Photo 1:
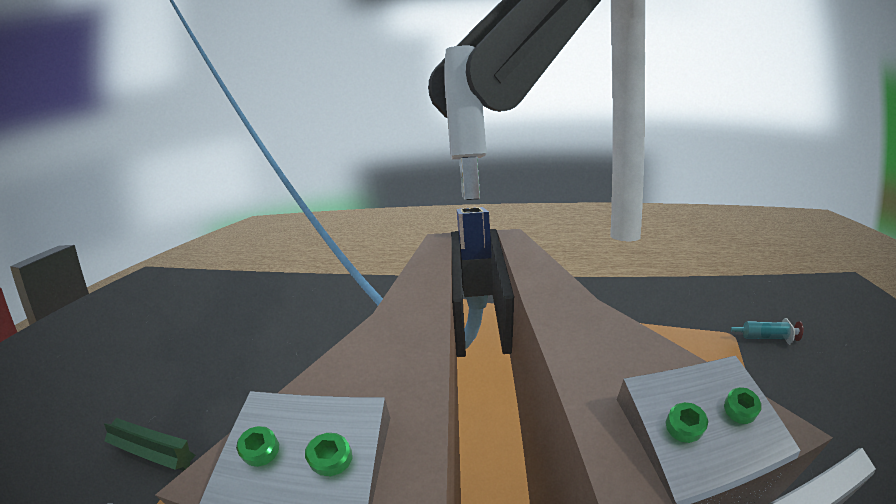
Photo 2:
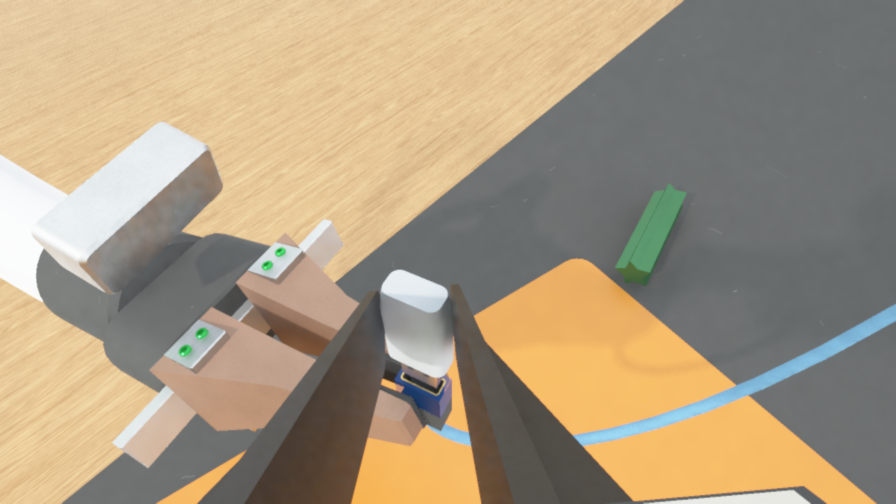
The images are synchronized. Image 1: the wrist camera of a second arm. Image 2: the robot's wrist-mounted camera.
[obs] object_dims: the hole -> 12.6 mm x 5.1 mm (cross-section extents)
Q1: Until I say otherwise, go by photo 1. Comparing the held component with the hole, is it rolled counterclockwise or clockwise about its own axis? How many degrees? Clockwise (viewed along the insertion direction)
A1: 0.0°

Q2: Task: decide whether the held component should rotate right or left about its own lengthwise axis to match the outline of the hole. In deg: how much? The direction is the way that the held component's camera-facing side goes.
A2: 0.0°

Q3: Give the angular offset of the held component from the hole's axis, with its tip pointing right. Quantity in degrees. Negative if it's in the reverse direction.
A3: 0.1

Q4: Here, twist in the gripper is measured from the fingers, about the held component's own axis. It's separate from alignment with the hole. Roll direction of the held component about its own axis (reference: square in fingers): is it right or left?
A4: left

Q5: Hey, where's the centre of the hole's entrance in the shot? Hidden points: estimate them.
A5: [471, 210]

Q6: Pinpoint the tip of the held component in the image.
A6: [470, 198]

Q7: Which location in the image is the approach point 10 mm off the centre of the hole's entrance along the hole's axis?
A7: [469, 176]

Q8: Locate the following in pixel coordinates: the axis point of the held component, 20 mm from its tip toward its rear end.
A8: [465, 130]

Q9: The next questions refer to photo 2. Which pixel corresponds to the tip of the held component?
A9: [422, 374]

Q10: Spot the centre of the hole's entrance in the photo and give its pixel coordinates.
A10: [423, 379]

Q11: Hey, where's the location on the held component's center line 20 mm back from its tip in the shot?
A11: [419, 340]

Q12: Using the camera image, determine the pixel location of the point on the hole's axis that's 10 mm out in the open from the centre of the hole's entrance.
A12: [421, 364]

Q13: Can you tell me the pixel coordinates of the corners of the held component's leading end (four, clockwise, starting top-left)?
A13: [409, 360], [443, 376], [436, 388], [402, 371]

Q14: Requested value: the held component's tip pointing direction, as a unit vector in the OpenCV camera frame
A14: [0.02, 0.64, 0.77]

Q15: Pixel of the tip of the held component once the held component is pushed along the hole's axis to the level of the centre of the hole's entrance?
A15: [423, 379]

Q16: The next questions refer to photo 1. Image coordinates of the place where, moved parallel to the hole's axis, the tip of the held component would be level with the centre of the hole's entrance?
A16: [471, 210]
